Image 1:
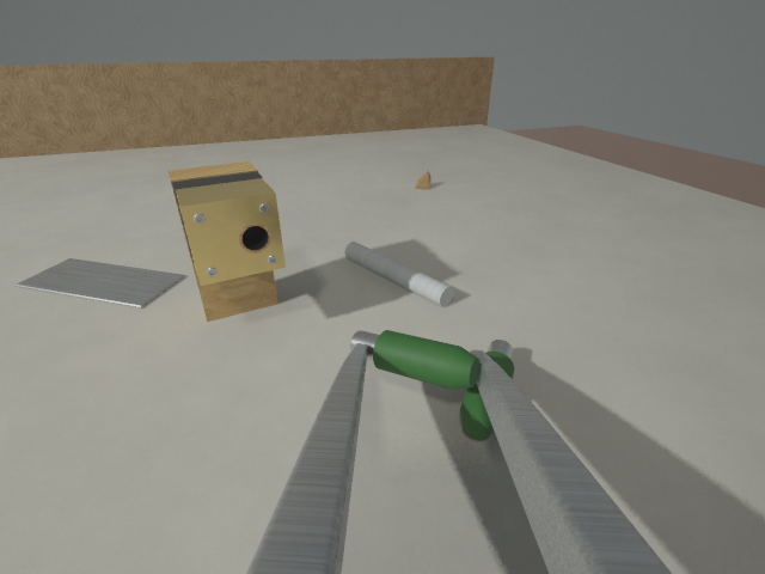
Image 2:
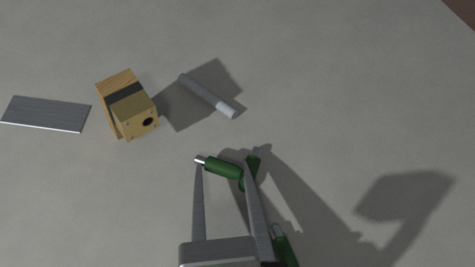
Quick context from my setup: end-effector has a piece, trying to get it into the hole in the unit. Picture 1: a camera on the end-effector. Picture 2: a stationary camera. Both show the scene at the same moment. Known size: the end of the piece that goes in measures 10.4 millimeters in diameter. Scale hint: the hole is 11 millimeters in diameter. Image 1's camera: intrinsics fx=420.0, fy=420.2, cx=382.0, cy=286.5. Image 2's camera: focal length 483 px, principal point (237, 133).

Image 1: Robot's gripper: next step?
Swing the piece's rear end 29.9° left and 8.9° toward the bottom of the picture, pivoting on its tip. Move the piece 25.7 mm left and 34.5 mm toward the top of the picture. Then guide it straight in.
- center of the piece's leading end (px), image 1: (355, 342)
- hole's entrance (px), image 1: (255, 238)
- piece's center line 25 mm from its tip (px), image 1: (408, 355)
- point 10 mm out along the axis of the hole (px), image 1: (261, 247)
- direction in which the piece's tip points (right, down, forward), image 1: [-0.83, -0.13, 0.54]
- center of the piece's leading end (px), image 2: (195, 158)
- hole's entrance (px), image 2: (147, 121)
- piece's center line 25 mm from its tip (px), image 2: (217, 166)
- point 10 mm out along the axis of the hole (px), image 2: (152, 128)
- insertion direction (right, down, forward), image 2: [-0.56, -0.70, 0.45]
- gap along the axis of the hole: 42.2 mm
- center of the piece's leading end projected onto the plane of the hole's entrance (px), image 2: (174, 129)
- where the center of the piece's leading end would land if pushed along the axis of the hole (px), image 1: (319, 294)
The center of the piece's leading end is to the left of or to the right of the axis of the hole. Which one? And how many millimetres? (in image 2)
17.0 mm right
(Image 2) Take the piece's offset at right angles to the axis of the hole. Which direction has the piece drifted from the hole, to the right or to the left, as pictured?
It has drifted to the right.
